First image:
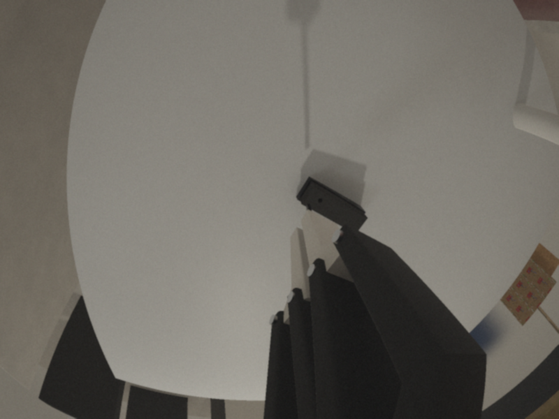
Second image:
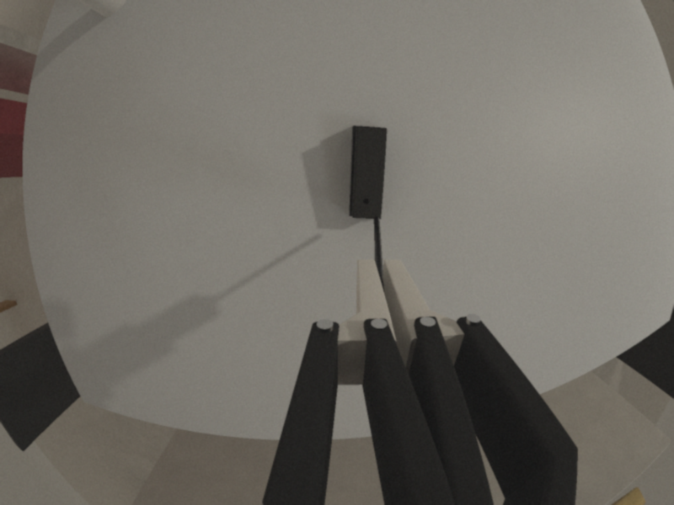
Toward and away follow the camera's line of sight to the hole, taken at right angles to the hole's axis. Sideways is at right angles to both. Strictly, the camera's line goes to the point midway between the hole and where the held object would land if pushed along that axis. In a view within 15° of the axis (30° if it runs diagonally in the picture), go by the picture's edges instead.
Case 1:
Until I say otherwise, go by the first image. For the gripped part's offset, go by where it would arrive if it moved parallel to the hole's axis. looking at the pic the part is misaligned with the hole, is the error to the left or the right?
to the left
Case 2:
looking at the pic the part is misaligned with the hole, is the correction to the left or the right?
to the right
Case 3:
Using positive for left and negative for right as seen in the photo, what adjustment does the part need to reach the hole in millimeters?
-11.4 mm
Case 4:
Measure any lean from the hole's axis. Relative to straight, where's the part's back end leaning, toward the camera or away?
It's leaning toward the camera.
